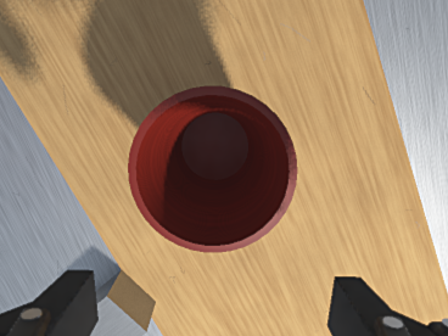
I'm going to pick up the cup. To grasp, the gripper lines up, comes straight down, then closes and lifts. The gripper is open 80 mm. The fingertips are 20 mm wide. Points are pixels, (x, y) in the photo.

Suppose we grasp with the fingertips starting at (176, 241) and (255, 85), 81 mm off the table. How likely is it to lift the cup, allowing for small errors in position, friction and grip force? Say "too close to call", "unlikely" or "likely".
likely
